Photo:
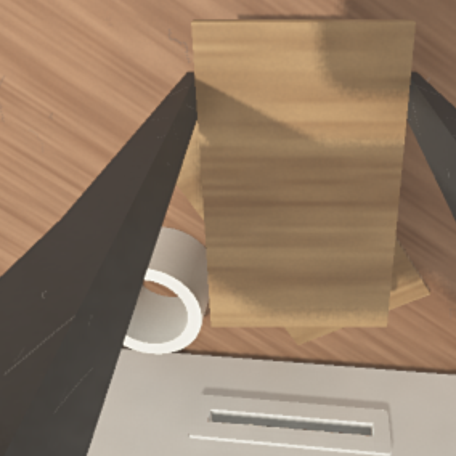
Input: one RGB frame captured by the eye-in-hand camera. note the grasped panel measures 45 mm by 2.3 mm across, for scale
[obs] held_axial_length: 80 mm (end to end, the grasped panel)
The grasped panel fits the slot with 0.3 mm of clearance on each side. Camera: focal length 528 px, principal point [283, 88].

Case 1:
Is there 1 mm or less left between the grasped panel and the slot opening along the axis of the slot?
No
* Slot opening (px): [290, 422]
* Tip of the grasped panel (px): [298, 324]
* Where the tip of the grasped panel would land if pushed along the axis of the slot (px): [297, 418]
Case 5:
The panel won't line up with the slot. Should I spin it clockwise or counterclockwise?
Spin it 5° clockwise.
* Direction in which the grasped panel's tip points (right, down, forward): [0.00, 0.93, 0.37]
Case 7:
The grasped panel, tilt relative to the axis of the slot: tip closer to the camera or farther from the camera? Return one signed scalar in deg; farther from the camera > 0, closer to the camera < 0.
0
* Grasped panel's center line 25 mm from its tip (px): [300, 244]
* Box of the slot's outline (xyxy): [208, 410, 372, 434]
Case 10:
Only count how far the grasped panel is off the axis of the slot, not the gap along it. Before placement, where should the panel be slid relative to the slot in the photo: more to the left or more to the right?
It should be slid more to the left.
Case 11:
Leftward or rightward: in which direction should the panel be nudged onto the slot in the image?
Leftward
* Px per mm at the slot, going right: 3.6
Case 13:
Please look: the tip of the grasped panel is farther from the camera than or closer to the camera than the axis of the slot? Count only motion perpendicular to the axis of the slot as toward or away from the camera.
Farther
